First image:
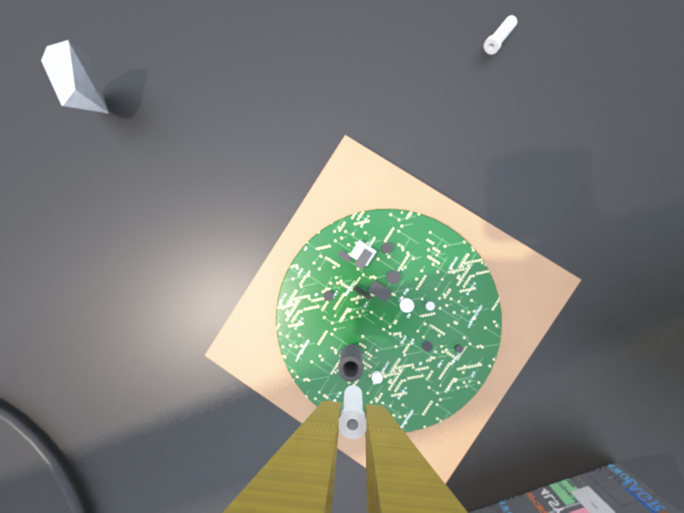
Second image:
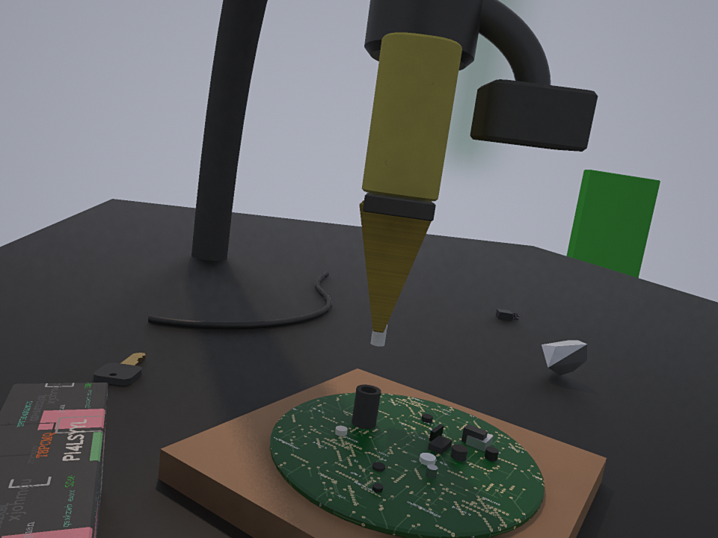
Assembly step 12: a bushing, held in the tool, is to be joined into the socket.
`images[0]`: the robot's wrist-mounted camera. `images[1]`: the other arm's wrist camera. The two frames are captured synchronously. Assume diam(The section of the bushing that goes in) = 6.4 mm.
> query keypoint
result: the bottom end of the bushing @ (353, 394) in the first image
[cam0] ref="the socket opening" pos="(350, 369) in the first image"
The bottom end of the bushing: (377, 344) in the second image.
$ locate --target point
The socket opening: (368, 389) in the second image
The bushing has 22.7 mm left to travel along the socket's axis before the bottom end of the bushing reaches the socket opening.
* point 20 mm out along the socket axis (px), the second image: (374, 348)
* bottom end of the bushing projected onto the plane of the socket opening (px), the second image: (370, 390)
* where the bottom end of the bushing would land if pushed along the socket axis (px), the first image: (353, 367)
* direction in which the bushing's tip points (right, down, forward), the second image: [-0.14, 0.98, 0.17]
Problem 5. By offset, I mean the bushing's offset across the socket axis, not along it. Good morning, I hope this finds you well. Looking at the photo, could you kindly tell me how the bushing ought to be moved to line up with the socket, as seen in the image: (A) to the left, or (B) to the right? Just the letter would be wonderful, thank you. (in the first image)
A
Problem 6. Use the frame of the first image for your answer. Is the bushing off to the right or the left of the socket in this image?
The right
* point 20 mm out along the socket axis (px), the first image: (349, 392)
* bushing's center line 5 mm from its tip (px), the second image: (379, 333)
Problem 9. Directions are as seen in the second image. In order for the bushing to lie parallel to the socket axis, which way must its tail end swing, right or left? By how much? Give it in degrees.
0°
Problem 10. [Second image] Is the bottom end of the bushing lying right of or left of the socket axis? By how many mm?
0.9 mm right
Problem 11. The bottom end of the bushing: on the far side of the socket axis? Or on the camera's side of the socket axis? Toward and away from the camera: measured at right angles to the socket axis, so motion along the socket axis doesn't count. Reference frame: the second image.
camera's side
